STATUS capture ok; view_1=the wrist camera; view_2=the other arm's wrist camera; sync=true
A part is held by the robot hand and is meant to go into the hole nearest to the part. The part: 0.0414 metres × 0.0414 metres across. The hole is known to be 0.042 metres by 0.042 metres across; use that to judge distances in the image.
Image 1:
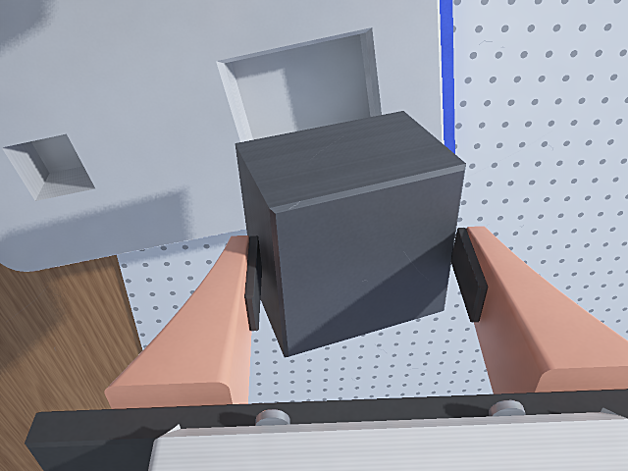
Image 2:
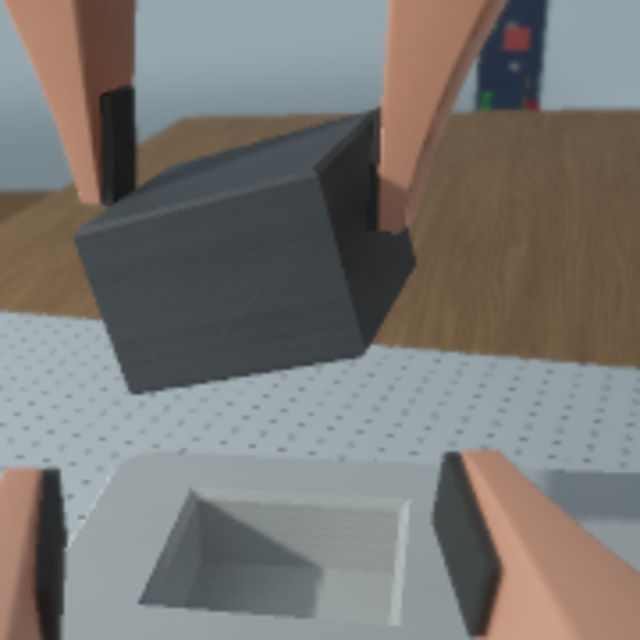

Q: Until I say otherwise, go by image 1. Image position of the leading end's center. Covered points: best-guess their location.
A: [323, 199]
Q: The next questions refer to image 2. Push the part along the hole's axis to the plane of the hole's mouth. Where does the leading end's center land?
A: [283, 544]
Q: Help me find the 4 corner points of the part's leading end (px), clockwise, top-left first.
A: [215, 310], [412, 270], [362, 357], [137, 394]
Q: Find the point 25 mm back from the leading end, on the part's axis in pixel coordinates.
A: [238, 192]
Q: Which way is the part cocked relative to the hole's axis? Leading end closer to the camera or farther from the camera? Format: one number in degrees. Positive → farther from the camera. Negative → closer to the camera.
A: -1.9
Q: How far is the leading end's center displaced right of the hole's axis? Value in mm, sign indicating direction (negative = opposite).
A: 0.1
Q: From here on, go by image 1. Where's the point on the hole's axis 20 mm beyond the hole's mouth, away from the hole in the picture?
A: [313, 148]
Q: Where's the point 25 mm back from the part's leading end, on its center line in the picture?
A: [363, 257]
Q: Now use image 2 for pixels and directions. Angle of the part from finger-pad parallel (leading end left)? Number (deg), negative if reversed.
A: -17.9
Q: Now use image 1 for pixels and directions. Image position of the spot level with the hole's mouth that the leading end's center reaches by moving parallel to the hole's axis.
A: [309, 119]
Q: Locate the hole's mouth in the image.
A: [308, 115]
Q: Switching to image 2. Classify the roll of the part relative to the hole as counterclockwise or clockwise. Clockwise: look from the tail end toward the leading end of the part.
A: clockwise
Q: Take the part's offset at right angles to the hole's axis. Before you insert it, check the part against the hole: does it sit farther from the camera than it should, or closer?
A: Farther
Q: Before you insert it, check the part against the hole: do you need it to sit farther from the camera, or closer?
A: Closer
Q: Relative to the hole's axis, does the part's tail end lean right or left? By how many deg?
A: left, 14.8°
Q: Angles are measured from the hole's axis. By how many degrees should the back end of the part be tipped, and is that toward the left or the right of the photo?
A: 14.8°, toward the right.
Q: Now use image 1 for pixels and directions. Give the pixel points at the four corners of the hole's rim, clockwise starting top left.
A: [223, 65], [366, 35], [381, 158], [258, 182]
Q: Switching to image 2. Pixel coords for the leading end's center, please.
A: [279, 330]
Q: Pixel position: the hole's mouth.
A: [282, 548]
